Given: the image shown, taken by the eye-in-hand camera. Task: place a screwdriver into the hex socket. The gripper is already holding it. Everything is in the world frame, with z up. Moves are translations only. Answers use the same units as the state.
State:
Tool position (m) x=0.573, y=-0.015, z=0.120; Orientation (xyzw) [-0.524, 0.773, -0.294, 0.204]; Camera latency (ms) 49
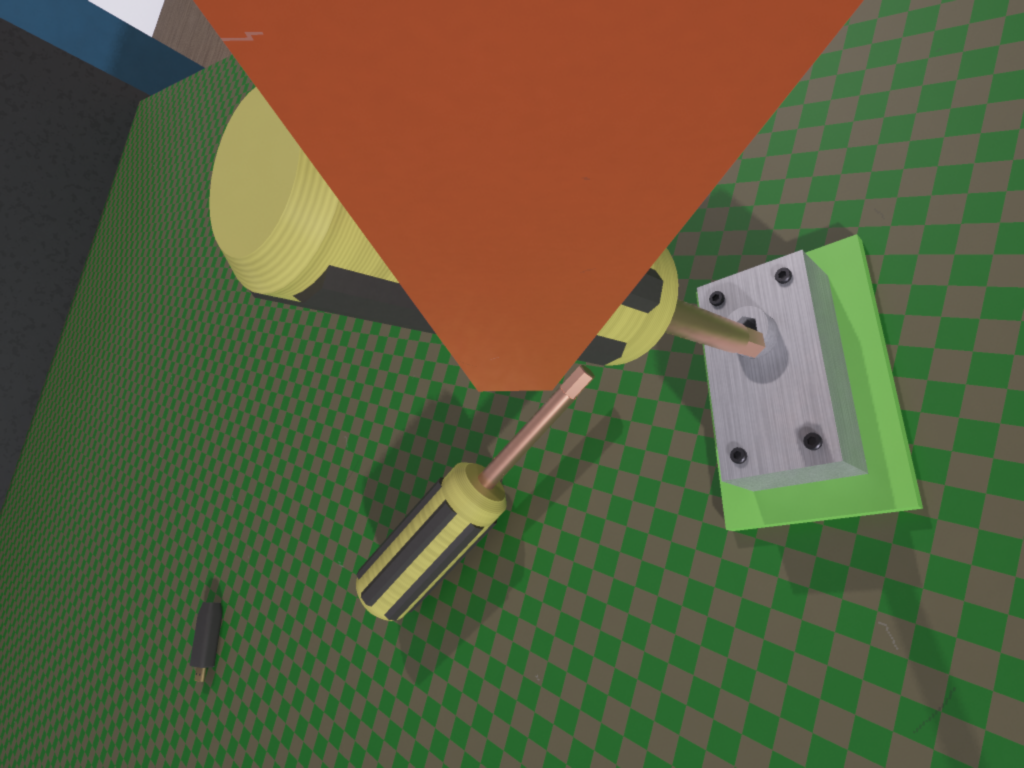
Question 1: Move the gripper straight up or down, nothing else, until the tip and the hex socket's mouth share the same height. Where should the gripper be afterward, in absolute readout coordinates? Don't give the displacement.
x=0.573, y=-0.015, z=0.110

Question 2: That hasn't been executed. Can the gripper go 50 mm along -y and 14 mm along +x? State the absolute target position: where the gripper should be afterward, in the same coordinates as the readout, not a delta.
x=0.587, y=-0.065, z=0.120
